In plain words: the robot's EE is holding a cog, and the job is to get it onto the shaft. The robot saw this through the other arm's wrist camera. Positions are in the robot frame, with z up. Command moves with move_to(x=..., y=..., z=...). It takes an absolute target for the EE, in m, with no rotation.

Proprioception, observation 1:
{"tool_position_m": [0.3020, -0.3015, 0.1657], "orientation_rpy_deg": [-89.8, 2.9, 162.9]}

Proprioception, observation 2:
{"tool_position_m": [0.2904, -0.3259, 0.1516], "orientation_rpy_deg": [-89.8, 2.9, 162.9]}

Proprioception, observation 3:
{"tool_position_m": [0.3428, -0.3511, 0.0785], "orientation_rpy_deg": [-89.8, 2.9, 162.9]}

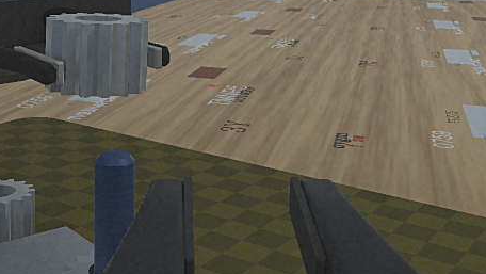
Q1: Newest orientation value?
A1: [-89.8, 2.9, 162.9]
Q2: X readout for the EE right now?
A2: 0.3428 m
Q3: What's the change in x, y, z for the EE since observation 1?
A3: [0.0408, -0.0496, -0.0872]
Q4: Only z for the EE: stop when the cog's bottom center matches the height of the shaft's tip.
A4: move_to(x=0.3428, y=-0.3511, z=0.0636)
